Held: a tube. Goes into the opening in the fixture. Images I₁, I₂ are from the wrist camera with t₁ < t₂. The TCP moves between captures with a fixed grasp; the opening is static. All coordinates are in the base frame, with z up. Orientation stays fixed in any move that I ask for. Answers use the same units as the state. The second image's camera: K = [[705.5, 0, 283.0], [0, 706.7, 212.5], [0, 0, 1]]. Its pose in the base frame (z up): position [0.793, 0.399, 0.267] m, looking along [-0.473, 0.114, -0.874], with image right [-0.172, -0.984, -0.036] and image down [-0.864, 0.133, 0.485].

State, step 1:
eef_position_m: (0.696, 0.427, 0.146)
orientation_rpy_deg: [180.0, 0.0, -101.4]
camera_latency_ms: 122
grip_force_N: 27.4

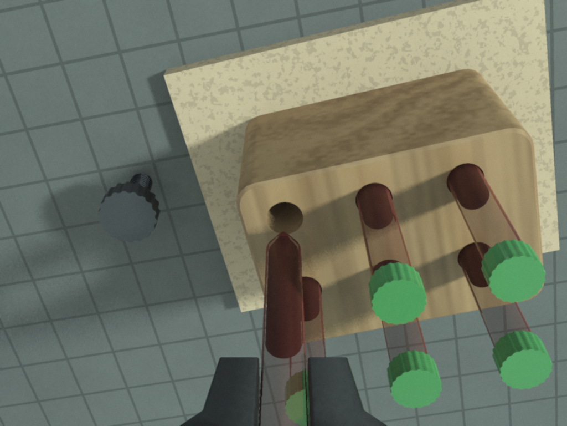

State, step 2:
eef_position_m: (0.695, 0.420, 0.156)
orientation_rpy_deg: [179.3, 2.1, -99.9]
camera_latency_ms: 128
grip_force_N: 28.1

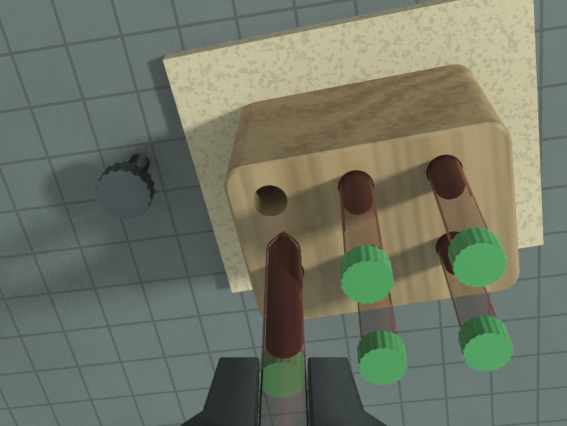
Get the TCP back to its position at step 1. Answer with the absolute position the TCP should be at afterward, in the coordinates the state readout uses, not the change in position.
(0.696, 0.427, 0.146)
